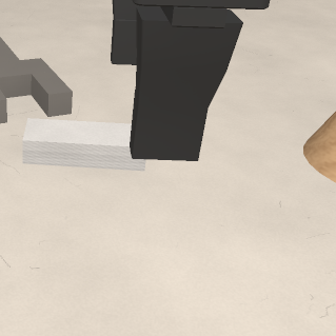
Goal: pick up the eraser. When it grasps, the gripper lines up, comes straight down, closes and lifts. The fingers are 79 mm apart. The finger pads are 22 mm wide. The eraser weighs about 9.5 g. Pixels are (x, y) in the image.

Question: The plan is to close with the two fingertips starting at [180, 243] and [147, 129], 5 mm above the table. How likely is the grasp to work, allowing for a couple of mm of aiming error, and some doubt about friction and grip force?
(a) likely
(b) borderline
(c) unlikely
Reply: c
